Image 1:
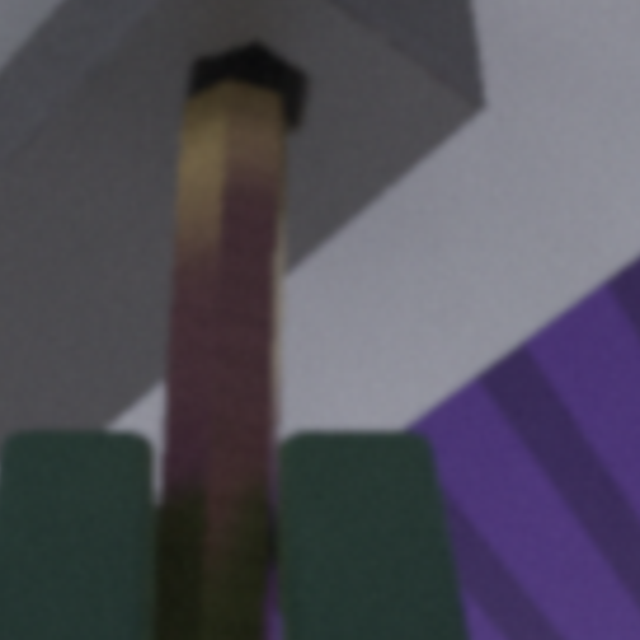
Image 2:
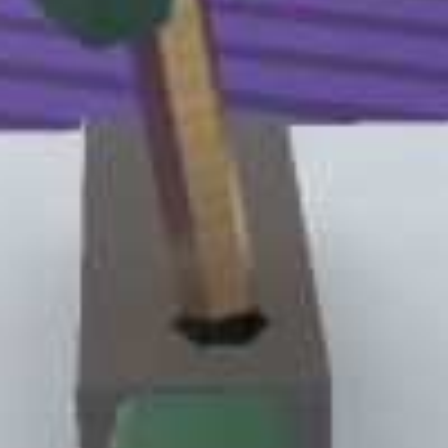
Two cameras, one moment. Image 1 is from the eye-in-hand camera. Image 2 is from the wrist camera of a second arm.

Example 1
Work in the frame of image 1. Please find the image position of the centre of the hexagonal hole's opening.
(247, 95)
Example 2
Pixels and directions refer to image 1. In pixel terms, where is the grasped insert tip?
(236, 112)
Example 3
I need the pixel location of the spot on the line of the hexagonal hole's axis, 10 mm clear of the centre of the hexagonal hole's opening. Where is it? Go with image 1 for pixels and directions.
(244, 162)
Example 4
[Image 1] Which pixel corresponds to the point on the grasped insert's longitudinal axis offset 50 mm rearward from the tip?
(215, 603)
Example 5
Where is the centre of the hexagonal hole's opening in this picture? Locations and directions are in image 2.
(220, 321)
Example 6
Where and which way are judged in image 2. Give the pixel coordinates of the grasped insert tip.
(220, 308)
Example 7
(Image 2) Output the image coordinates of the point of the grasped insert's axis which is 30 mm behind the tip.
(178, 77)
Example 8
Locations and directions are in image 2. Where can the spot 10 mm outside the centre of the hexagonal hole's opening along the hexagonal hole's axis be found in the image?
(218, 252)
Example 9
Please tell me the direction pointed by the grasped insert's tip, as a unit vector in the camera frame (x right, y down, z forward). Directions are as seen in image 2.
[0.11, 0.88, 0.45]
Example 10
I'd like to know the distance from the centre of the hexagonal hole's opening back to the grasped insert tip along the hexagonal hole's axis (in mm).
1 mm
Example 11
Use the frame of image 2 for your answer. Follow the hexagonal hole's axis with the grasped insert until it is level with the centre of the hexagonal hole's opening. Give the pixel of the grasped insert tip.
(220, 315)
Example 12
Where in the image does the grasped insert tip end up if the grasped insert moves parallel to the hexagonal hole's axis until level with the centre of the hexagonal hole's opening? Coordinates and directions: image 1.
(236, 105)
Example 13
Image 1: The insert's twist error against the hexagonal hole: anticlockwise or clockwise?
The twist error is anticlockwise.
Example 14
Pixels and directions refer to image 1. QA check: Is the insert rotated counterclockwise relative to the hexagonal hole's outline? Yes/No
Yes
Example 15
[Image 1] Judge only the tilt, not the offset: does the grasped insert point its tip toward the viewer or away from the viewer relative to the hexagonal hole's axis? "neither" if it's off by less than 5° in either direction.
Toward
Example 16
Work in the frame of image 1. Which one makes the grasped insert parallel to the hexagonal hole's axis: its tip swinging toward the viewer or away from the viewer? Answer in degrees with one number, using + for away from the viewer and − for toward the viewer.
12
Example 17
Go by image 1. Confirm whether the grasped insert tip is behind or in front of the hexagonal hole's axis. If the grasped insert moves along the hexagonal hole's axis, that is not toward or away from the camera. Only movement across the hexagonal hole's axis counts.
Behind
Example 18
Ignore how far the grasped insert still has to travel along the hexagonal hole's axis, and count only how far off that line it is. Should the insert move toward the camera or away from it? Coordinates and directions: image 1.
toward
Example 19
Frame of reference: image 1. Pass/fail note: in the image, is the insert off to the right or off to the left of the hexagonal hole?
Off to the left
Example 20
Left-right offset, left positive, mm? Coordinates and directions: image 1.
1 mm
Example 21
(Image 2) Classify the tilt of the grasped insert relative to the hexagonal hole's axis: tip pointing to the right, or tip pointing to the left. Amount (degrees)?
Right, 8°
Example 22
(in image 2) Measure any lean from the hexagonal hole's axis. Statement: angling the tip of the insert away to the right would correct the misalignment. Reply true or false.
false
